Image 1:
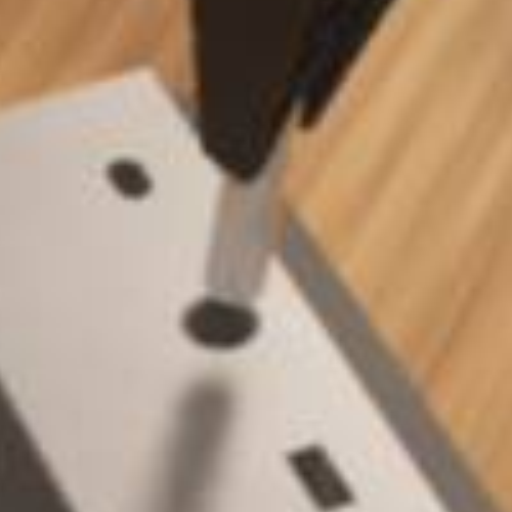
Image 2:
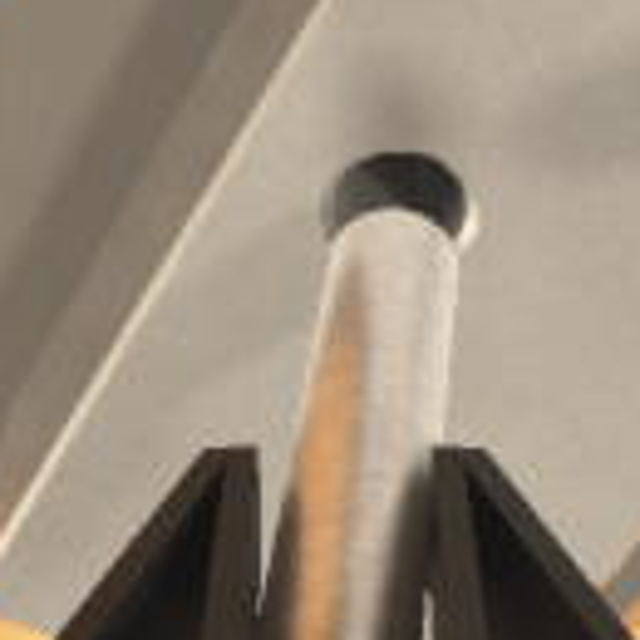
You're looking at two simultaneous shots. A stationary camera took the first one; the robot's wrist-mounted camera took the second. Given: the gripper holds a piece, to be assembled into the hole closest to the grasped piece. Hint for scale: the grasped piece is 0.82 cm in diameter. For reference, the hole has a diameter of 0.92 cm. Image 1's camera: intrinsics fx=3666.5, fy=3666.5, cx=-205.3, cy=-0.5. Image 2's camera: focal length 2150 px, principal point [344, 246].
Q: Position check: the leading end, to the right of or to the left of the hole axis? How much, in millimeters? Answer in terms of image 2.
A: Left, 0.2 mm
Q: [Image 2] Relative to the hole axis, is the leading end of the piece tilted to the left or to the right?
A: Right
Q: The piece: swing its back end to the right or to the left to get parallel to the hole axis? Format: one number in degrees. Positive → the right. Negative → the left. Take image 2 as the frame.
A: 3.3
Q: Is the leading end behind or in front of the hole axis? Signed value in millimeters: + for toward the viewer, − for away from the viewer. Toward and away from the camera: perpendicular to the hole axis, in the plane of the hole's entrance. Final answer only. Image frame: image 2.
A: 1.8
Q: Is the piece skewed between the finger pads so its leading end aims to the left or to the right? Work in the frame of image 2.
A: Right
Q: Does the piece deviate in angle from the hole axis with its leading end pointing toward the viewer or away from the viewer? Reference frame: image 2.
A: Away
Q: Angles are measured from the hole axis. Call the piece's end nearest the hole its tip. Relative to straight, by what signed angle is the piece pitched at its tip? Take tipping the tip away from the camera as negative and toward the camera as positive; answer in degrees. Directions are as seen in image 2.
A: -6.0°
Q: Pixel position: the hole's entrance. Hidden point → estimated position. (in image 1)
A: [220, 321]
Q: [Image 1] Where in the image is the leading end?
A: [233, 284]
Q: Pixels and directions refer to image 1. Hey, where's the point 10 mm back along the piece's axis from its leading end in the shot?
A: [243, 230]
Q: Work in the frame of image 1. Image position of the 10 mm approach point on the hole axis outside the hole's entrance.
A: [221, 266]
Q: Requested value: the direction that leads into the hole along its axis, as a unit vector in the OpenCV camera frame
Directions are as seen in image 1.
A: [0.06, 0.76, 0.64]
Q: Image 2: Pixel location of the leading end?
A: [394, 260]
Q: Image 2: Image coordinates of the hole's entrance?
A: [399, 214]
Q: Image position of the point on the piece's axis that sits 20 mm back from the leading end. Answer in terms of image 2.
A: [368, 440]
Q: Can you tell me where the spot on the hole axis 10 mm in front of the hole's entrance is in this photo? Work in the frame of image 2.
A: [397, 304]
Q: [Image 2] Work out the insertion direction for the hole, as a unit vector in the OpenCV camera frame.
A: [0.04, -0.59, 0.81]
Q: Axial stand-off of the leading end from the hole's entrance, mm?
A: 7.7 mm
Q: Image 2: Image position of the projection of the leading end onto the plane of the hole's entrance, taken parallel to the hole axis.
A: [396, 192]
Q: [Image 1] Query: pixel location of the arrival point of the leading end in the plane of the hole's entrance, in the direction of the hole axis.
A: [232, 327]
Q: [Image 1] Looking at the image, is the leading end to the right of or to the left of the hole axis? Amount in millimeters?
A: Right, 1.6 mm
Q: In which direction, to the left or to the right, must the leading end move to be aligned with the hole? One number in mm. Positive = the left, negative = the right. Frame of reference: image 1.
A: 1.6
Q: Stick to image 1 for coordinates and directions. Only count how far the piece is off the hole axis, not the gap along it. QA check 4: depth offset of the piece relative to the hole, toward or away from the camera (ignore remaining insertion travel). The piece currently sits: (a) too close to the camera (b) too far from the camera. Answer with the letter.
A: a
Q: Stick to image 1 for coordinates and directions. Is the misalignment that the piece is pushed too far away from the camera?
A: No
